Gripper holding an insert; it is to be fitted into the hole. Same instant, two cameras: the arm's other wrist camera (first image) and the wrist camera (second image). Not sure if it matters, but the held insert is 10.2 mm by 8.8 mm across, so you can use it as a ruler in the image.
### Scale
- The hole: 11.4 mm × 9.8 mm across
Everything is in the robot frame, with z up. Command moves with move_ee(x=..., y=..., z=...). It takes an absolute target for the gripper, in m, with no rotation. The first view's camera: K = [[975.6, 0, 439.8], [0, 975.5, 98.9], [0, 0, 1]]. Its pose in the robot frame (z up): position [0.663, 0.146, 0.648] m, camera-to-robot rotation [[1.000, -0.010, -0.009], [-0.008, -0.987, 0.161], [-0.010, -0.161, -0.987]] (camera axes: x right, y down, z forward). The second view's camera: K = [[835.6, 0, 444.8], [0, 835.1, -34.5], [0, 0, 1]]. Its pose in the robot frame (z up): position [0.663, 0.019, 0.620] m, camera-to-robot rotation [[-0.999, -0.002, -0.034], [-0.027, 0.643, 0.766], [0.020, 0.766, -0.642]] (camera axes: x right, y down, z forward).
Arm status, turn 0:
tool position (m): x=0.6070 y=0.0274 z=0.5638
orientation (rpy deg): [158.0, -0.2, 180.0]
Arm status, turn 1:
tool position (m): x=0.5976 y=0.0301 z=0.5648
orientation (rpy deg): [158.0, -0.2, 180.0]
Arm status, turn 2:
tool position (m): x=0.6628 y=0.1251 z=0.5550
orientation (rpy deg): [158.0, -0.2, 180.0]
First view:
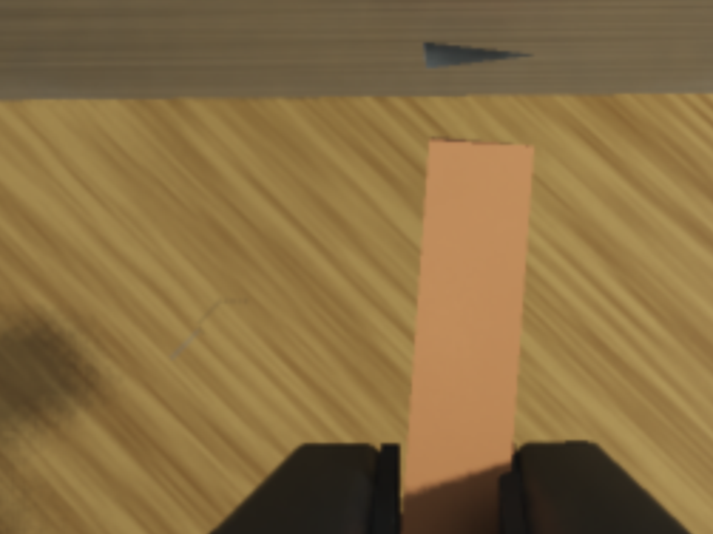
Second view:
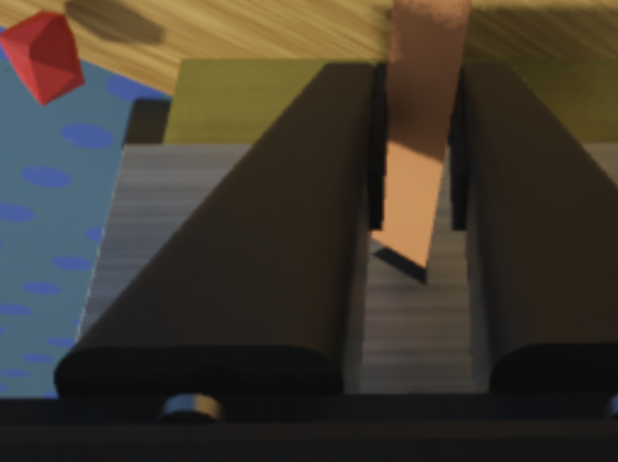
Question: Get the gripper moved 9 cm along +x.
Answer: move_ee(x=0.7528, y=0.1251, z=0.5550)
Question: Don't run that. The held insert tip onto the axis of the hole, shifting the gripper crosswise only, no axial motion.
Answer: move_ee(x=0.6627, y=0.1251, z=0.5548)
